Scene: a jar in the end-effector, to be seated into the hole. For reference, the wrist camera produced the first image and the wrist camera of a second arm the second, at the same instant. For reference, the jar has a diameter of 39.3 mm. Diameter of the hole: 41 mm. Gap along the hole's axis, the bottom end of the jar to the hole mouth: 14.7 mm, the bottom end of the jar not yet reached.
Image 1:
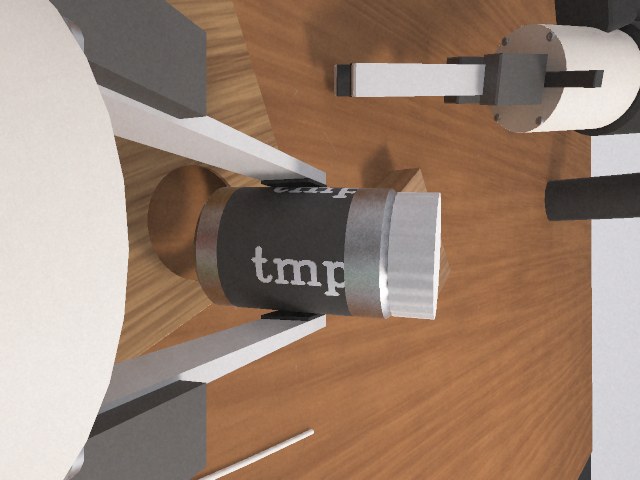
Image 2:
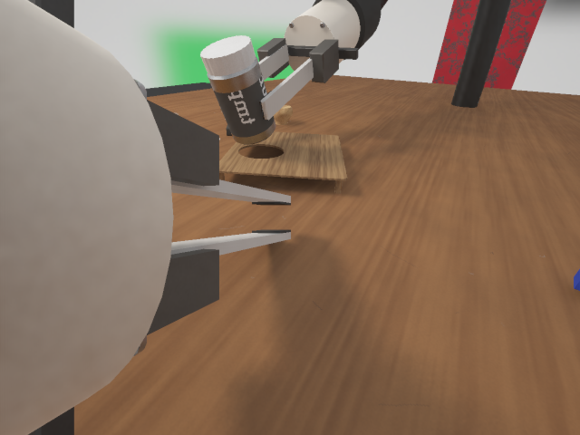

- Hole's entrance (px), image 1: (199, 222)
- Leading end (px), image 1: (221, 246)
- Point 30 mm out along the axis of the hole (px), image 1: (258, 219)
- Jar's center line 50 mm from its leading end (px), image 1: (369, 252)
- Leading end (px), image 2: (254, 132)
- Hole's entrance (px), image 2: (261, 151)
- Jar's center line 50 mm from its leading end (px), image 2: (235, 75)
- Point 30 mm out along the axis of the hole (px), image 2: (260, 116)
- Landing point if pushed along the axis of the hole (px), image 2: (255, 148)
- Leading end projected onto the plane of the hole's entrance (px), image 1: (194, 246)
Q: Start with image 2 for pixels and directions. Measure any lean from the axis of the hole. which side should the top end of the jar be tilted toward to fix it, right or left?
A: right
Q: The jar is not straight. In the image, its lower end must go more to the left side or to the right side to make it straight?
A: left
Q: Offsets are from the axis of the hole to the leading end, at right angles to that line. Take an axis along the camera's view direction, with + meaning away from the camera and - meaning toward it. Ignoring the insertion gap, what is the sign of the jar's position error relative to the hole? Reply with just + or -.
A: +
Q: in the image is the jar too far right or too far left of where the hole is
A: too far left
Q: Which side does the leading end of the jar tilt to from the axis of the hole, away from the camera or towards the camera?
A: Away
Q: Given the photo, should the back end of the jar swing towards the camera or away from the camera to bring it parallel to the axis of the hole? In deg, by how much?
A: Away, 17.0°
